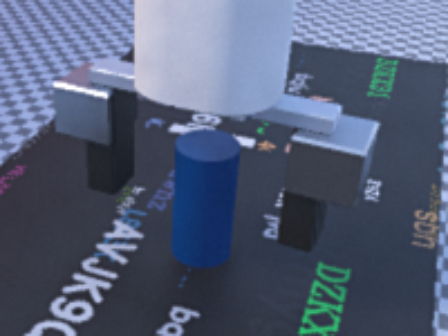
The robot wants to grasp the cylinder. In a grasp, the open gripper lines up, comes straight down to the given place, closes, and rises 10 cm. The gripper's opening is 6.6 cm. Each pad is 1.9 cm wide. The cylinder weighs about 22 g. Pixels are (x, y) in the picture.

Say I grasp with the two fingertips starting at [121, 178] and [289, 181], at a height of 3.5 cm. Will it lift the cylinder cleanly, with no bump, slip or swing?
Yes.
